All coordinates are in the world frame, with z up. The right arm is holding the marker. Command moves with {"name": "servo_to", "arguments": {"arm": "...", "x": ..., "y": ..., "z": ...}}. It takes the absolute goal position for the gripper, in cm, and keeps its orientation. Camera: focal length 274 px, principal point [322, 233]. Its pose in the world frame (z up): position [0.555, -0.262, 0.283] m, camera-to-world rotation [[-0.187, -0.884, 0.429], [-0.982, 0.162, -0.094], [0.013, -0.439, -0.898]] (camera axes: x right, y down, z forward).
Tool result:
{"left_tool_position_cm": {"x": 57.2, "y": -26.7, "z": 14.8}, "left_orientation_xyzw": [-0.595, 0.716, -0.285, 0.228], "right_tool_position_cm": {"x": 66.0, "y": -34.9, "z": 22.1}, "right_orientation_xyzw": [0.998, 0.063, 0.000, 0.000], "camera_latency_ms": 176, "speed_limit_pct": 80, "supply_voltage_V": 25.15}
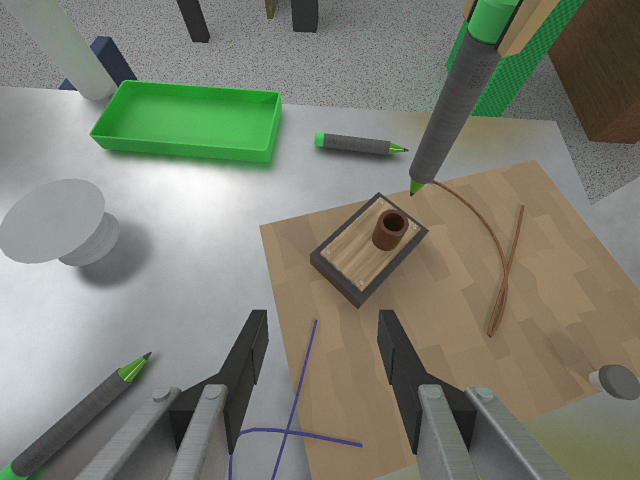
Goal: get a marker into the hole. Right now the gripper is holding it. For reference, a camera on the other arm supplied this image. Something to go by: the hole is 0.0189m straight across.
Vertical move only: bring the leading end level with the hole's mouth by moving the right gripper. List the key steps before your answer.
Now at {"x": 66.0, "y": -34.9, "z": 22.1}
Move by {"x": 0.0, "y": 0.0, "z": -4.1}
x: 66.0 + 0.0 = 66.0
y: -34.9 + 0.0 = -34.9
z: 22.1 - 4.1 = 18.0
=> {"name": "servo_to", "arguments": {"arm": "right", "x": 66.0, "y": -34.9, "z": 18.0}}

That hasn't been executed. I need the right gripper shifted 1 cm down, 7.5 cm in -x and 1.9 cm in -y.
{"name": "servo_to", "arguments": {"arm": "right", "x": 58.5, "y": -36.8, "z": 21.1}}
